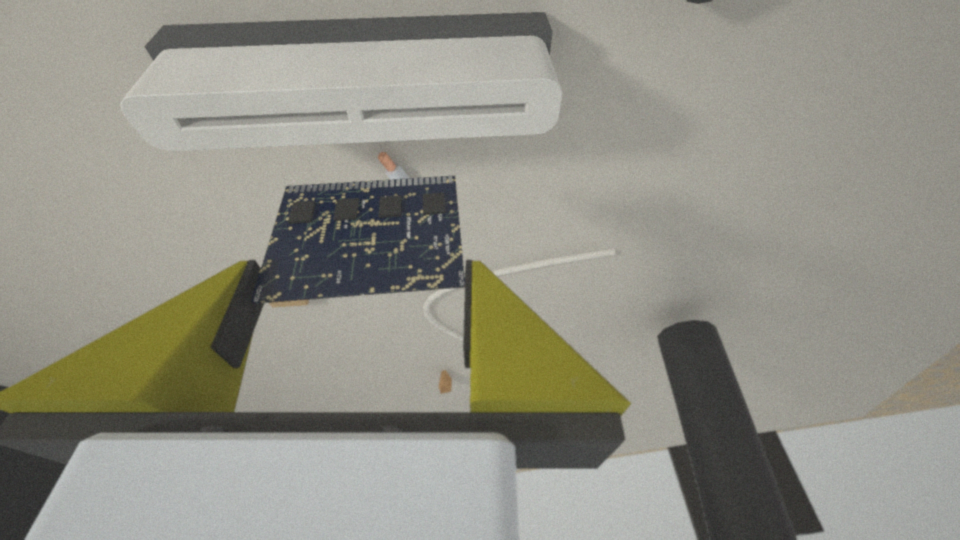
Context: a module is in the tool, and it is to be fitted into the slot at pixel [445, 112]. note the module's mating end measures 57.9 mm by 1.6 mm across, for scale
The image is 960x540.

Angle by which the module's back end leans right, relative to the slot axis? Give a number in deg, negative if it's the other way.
+1

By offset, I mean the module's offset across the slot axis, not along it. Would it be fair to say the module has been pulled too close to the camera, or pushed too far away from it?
pushed

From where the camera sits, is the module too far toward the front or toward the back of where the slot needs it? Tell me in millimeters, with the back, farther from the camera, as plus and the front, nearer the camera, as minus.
+14.2 mm

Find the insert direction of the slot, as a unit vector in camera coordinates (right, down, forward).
[-0.07, -0.79, 0.60]

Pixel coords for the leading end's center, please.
(372, 181)

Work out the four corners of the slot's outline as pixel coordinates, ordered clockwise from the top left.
(361, 111), (526, 104), (525, 113), (363, 120)

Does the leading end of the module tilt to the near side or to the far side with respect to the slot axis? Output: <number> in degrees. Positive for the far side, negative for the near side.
+2

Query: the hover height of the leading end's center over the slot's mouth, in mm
24.9

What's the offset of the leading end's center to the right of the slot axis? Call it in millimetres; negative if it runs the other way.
-24.3

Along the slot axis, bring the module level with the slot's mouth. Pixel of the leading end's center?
(377, 138)

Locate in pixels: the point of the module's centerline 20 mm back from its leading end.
(367, 222)

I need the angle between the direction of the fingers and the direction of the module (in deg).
6

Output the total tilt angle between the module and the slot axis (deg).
2
